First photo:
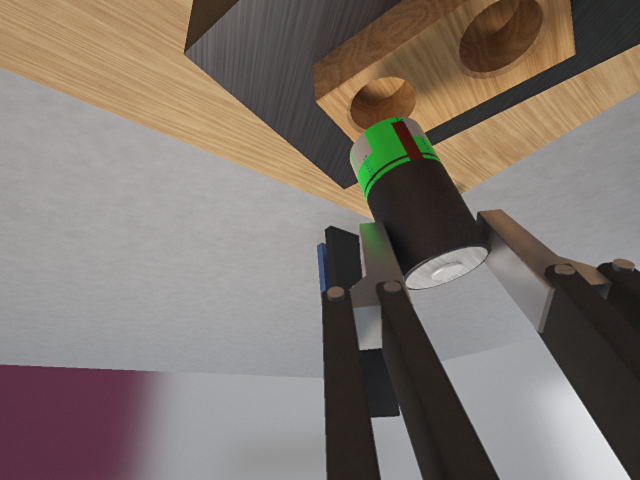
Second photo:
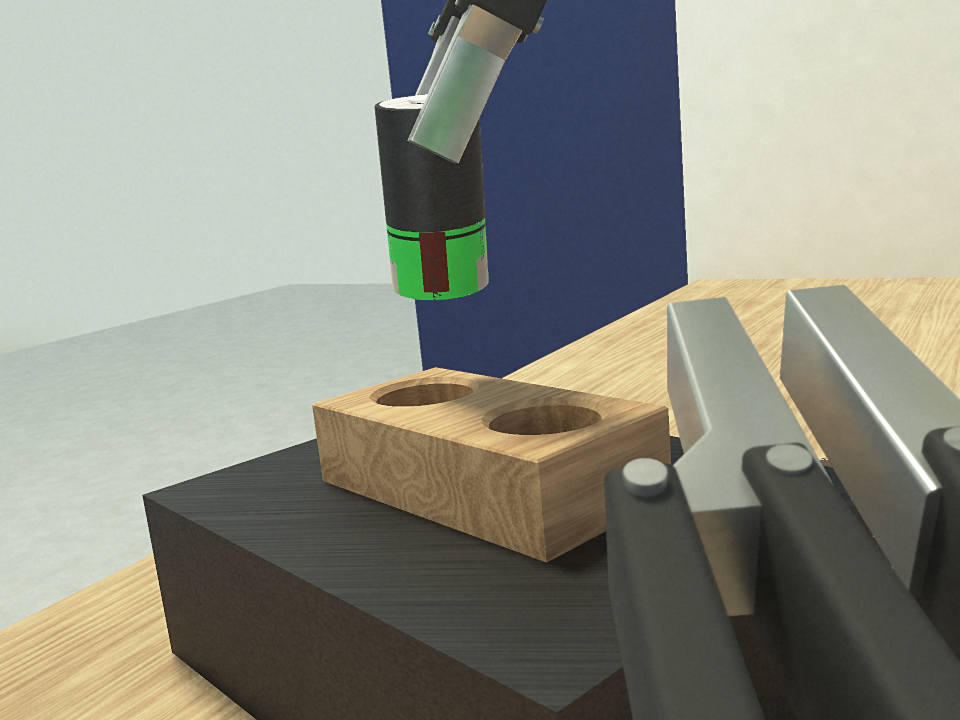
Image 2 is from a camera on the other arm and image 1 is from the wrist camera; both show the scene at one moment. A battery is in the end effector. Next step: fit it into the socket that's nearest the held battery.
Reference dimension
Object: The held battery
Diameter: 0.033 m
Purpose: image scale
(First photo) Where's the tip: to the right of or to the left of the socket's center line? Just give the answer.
Left
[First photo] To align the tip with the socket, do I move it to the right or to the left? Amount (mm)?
2.9 mm right
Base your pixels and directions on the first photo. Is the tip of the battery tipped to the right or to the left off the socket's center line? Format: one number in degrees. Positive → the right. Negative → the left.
-11
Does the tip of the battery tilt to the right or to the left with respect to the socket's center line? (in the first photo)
Left
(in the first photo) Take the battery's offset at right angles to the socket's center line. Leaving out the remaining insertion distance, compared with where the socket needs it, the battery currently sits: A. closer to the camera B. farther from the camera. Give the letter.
A
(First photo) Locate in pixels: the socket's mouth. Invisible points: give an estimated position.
[383, 109]
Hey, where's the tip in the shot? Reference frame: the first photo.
[385, 147]
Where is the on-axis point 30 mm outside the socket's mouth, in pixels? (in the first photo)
[393, 153]
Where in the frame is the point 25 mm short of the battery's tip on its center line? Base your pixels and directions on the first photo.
[407, 191]
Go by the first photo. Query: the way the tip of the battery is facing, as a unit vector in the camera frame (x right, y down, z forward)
[-0.26, -0.83, 0.49]
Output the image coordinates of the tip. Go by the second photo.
[440, 284]
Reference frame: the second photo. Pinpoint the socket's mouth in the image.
[424, 390]
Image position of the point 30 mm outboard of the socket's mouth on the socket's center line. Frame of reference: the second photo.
[414, 304]
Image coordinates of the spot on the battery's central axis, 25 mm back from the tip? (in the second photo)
[435, 212]
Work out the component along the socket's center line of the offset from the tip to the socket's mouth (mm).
35.0
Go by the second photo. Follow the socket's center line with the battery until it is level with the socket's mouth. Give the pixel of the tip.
[451, 383]
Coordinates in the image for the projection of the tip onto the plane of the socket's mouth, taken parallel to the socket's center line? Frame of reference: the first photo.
[373, 93]
